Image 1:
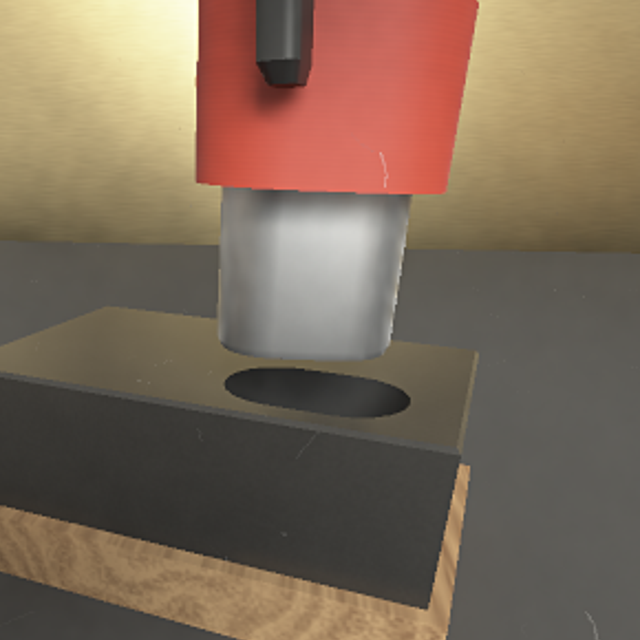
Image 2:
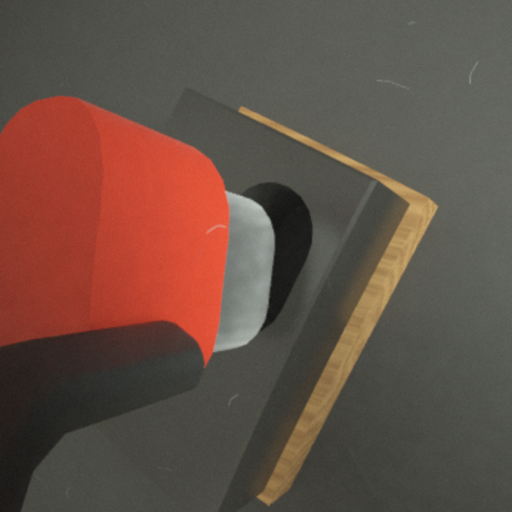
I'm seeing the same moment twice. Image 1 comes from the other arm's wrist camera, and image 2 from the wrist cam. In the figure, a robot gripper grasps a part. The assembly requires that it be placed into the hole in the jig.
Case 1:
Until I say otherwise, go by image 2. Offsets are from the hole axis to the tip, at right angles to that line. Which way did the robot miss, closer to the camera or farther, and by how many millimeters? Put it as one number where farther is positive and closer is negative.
-0.6 mm
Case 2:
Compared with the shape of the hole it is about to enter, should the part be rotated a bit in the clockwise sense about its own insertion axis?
Yes
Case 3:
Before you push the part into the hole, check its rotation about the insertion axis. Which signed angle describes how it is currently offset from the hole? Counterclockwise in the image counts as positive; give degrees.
+22°
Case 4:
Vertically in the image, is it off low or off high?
Low
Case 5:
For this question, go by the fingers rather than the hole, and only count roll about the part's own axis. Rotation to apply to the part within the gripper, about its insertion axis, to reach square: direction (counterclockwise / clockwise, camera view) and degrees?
clockwise, 22°
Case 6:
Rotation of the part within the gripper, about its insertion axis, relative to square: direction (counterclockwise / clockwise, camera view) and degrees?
counterclockwise, 22°
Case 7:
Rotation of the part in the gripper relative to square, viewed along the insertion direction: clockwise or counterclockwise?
Counterclockwise
